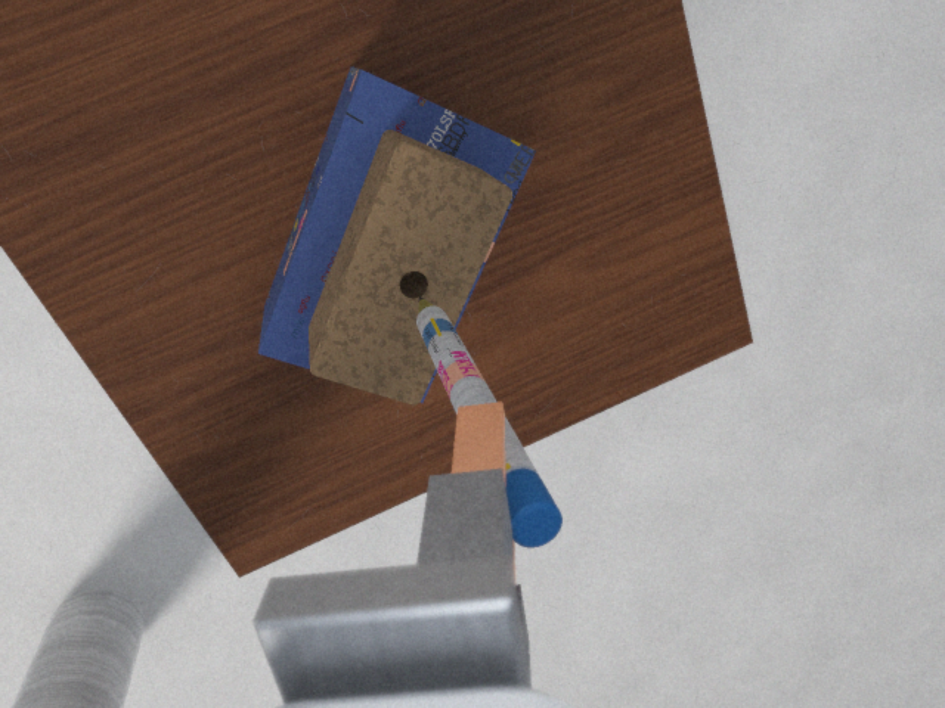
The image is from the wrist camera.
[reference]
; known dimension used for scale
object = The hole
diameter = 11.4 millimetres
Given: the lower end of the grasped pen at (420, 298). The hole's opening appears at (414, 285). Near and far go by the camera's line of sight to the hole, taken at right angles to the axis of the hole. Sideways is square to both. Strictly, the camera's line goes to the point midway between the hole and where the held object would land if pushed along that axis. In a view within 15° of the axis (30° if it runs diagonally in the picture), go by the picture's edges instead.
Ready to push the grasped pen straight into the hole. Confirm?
Yes. It's lined up and straight, so guide it straight in.
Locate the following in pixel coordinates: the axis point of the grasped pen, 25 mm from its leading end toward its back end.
(432, 320)
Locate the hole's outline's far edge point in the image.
(420, 297)
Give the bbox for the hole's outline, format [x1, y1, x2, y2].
[400, 271, 428, 299]
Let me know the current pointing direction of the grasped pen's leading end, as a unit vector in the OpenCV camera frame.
[-0.23, -0.39, 0.89]
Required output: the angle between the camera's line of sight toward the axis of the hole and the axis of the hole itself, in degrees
19.2°
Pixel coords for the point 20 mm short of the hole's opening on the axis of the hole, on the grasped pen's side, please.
(422, 301)
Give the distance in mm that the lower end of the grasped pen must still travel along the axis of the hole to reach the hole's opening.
16 mm
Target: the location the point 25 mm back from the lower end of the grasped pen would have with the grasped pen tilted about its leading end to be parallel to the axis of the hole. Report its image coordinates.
(431, 320)
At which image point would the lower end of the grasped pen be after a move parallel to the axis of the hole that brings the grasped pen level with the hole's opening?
(414, 285)
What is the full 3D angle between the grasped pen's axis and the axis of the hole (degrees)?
0.5°
